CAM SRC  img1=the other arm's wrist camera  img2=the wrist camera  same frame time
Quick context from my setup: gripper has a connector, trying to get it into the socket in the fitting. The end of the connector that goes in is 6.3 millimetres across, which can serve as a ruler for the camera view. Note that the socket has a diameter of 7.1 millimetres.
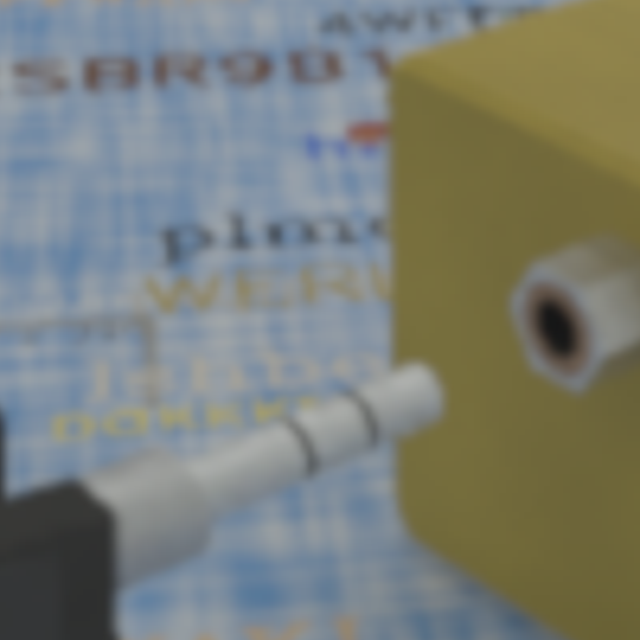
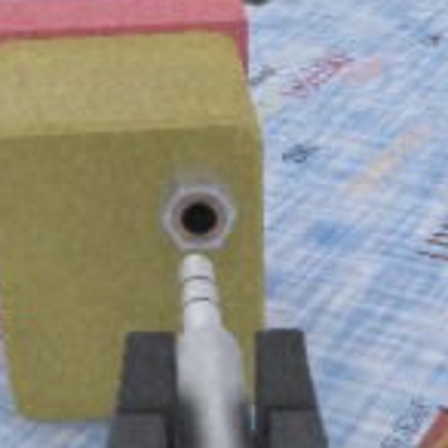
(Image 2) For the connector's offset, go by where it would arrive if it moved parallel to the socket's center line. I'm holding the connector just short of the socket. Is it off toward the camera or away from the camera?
It's off away from the camera.

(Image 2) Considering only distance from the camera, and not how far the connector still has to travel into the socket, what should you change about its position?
Move it closer to the camera

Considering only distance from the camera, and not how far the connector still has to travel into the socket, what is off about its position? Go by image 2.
It is too far from the camera

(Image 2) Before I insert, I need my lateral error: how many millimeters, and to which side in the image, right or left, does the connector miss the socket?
2.1 mm, left
